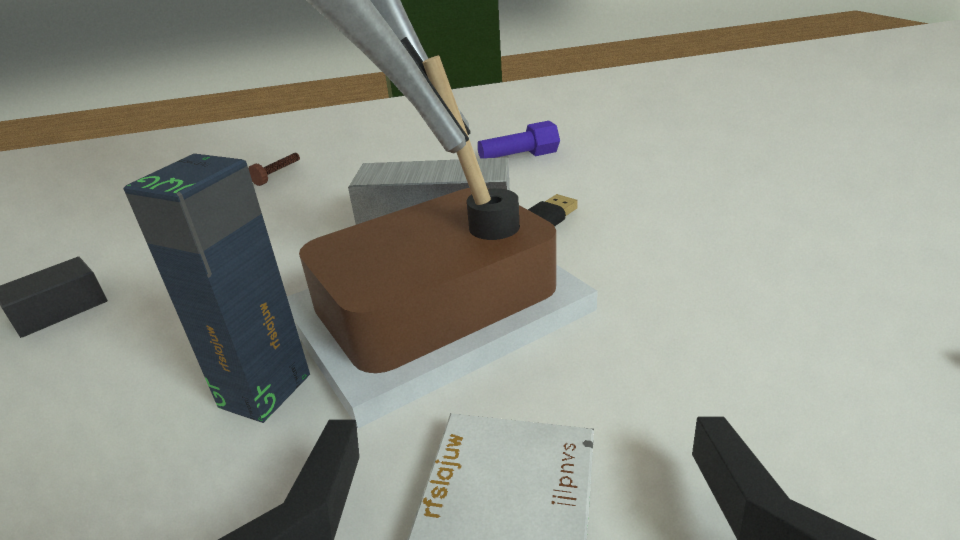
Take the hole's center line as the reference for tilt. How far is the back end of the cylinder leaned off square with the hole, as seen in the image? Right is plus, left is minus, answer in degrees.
-15°

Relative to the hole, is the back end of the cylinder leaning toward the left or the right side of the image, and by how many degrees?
Toward the left side, 15 degrees

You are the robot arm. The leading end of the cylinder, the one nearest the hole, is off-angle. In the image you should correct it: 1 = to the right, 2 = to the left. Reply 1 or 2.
2

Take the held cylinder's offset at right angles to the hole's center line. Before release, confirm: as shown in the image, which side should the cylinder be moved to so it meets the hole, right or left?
Right

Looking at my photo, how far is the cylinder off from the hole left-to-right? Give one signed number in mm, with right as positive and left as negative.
-3.1 mm

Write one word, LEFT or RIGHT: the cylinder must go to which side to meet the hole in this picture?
RIGHT

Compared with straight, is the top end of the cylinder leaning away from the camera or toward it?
Away

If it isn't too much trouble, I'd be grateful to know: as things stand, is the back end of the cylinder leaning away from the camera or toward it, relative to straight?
Away

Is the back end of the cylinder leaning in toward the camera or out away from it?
away

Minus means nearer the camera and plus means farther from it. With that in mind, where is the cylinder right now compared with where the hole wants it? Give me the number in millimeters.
-2.4 mm

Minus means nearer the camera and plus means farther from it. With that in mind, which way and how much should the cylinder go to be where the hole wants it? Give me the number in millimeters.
+2.4 mm
